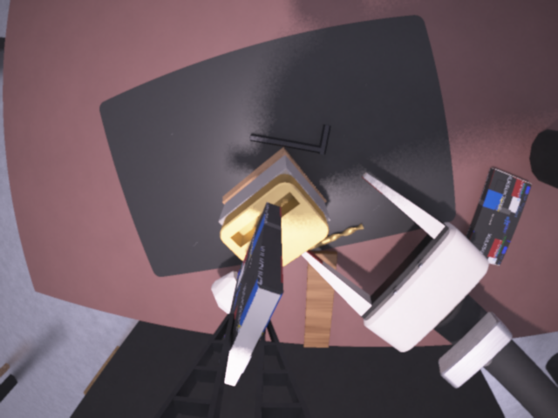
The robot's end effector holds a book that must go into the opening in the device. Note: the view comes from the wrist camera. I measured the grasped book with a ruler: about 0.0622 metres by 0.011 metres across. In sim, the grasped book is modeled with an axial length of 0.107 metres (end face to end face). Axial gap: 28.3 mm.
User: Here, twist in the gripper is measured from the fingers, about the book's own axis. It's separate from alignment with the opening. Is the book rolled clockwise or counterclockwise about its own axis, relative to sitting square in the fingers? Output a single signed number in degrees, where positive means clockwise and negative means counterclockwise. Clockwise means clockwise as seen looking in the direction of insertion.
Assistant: 21

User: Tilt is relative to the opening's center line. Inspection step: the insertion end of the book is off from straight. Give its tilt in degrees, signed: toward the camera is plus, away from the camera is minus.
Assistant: -6°

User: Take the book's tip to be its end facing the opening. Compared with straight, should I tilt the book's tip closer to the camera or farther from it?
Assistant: Closer to the camera.

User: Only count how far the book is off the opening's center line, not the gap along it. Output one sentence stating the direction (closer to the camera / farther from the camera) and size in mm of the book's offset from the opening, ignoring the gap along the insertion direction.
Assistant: The book is 2.5 mm farther from the camera.

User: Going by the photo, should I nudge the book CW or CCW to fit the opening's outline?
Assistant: Nudge it 29° CW.

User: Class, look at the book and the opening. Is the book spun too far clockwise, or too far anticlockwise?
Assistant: anticlockwise

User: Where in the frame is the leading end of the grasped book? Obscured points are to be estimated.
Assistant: (258, 241)

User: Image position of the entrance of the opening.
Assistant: (264, 221)

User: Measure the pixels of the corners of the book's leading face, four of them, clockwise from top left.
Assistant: (267, 202), (279, 206), (250, 276), (239, 272)

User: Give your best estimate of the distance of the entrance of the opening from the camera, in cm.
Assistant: 25.3 cm

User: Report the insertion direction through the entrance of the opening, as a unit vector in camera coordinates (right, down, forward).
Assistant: [-0.01, -0.42, 0.91]

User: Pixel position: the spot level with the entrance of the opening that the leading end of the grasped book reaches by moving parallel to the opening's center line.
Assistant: (260, 223)

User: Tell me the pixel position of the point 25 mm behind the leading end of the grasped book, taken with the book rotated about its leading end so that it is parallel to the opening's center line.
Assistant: (256, 260)

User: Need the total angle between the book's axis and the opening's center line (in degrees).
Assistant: 6

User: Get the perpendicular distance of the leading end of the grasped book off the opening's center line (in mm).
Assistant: 3.7
